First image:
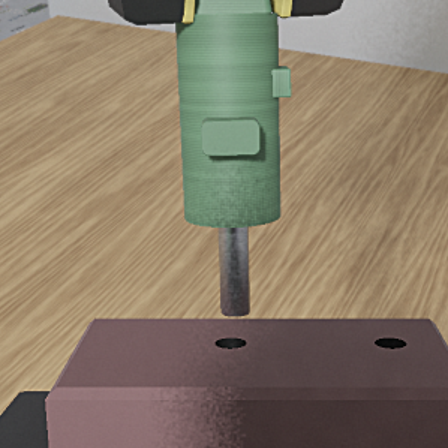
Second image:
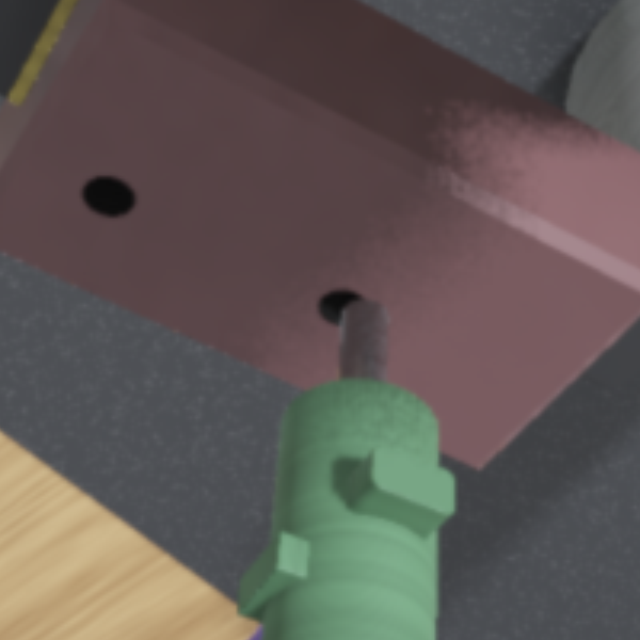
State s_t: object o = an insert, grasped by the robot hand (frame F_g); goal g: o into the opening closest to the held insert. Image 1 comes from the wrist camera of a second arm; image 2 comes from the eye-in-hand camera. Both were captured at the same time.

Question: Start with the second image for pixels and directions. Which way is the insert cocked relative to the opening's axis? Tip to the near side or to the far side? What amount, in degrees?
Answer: 0°
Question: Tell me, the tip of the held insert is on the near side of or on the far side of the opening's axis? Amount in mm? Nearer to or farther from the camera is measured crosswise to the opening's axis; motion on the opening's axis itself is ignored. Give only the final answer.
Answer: 5.5 mm to the near side
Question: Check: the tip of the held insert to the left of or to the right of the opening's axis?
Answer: right
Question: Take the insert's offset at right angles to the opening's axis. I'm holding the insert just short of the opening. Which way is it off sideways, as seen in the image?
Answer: Right.
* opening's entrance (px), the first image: (230, 343)
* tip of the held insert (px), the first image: (235, 312)
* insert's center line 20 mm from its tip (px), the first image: (230, 153)
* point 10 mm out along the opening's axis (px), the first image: (229, 271)
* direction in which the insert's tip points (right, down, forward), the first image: [0.02, 0.95, 0.31]
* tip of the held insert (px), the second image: (365, 315)
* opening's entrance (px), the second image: (343, 308)
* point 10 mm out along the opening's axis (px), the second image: (334, 397)
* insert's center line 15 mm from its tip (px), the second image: (358, 460)
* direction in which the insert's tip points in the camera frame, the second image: [0.04, -0.76, 0.65]
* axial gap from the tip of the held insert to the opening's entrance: 6.2 mm
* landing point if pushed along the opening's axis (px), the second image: (370, 261)
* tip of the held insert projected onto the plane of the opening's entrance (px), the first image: (236, 358)
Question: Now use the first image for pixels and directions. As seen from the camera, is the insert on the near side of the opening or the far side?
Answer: near
